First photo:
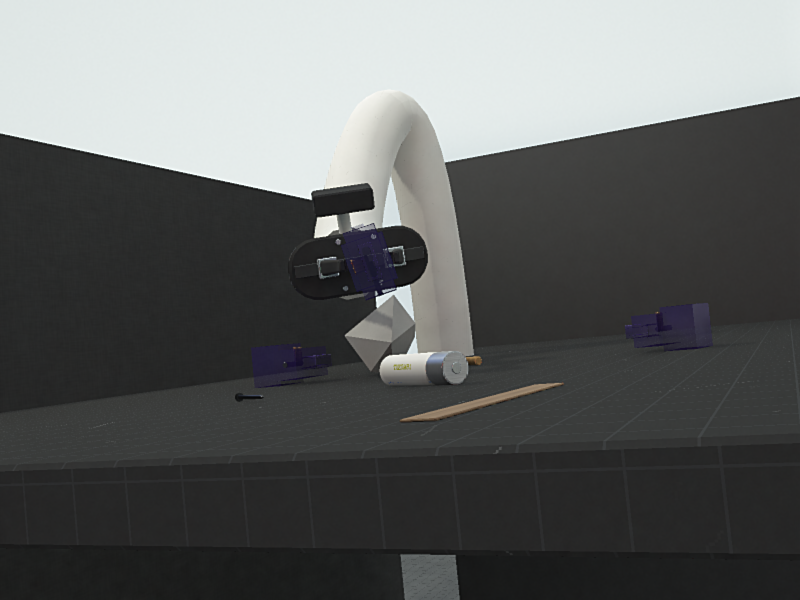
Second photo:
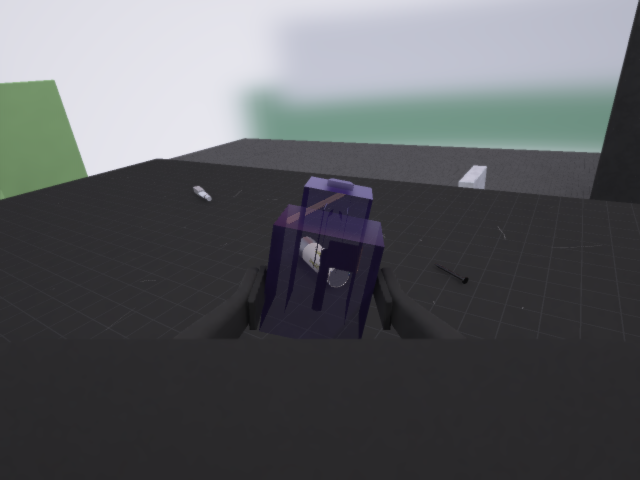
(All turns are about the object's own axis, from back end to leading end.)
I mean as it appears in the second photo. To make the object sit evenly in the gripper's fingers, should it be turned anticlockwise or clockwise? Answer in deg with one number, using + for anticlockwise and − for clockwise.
9.8
